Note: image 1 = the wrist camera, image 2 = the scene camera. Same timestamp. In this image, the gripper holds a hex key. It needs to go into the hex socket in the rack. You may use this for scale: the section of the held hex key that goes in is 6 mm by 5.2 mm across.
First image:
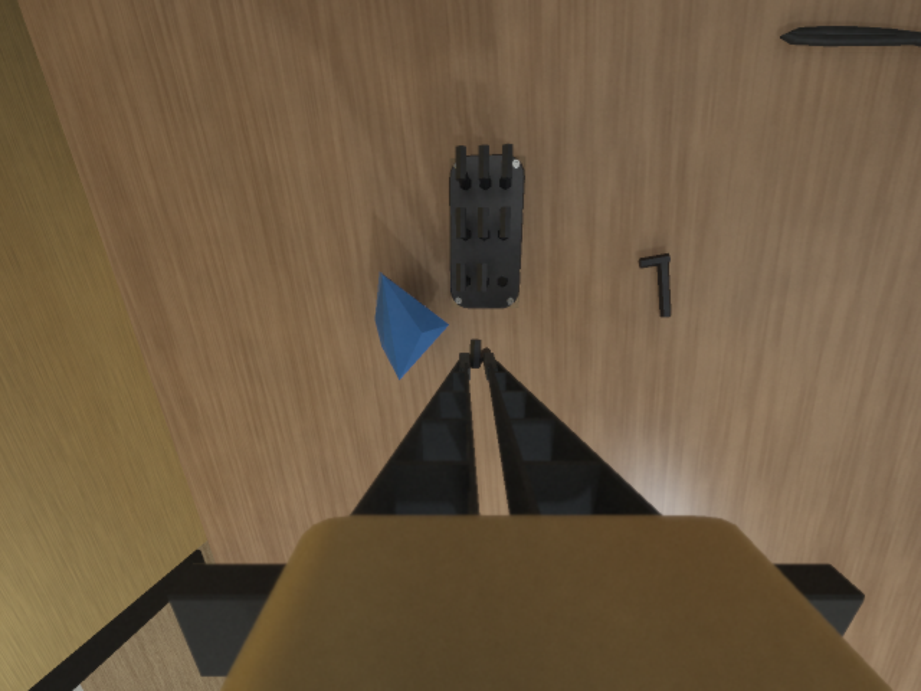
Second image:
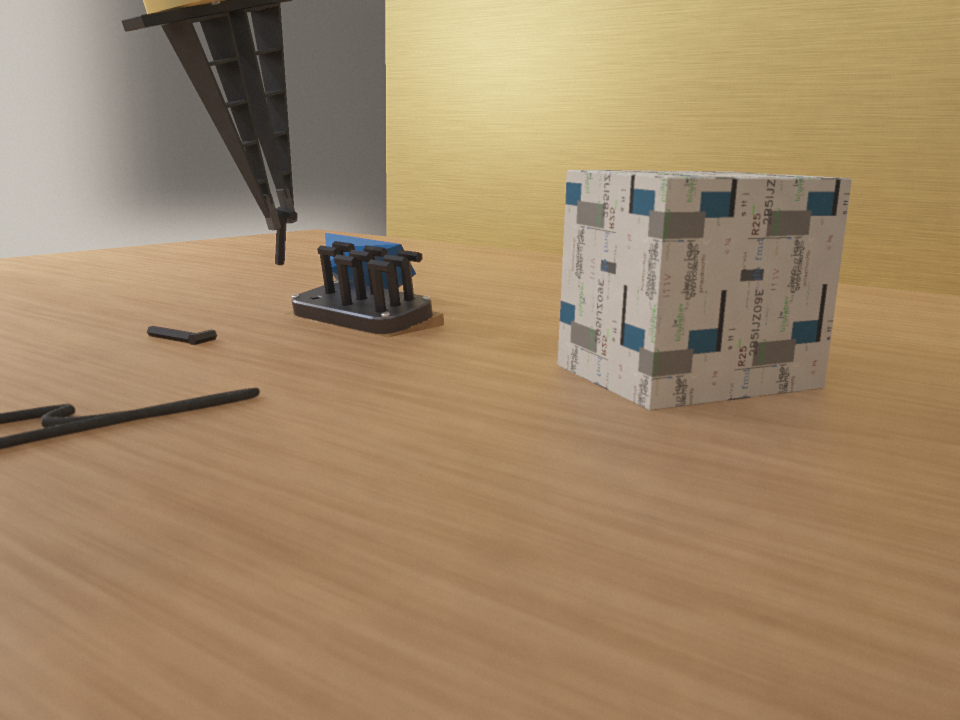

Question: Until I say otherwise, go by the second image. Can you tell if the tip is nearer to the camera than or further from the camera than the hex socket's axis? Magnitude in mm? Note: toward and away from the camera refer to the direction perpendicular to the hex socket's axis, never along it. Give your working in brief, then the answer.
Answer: Tip at (279, 264), hex socket at (315, 297)
Gap along the axis ≈ 13.7 mm
Pushed straight in, it lands at (283, 285)
Its miss has a component of 16.6 px further from the camera
Scale that way ≈ 0.43 px/mm
Offset = 16.6 / 0.43 = 38.6 mm
Answer: Further, 38.6 mm
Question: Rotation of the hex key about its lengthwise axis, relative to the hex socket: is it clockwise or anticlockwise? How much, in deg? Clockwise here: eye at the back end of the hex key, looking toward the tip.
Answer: Unclear from this view: somewhere between 6 degrees clockwise and 29 degrees anticlockwise. A closer look or another angle would help.
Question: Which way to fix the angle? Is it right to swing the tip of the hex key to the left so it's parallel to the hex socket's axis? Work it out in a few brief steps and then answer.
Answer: Tip at (279, 264)
30 mm back along its center line: (281, 217)
If it were straight, that would be at (271, 217)
The difference has a component of 10.2 px to the right
At about 1.65 px/mm, that's 10.2 / 1.65 = 6.2 mm
Its back end leans asin(6.2 / 30) = 12° that way, so its tip points to the left
Answer: No
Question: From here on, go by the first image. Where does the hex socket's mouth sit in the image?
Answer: (502, 281)
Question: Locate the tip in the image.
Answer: (486, 351)
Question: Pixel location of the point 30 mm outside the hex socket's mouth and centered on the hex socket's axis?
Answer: (503, 286)
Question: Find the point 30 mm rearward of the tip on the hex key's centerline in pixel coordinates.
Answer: (476, 360)
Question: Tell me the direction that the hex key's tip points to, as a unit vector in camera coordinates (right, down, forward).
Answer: [0.26, -0.14, 0.96]
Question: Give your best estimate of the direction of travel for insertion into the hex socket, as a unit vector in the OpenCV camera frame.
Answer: [0.11, -0.28, 0.96]
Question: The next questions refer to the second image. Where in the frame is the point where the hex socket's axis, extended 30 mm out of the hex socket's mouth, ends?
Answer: (308, 248)
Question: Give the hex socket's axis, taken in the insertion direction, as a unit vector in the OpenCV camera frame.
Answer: [0.08, 0.93, 0.36]
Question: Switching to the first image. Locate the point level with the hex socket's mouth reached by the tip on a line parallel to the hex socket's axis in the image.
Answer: (487, 345)
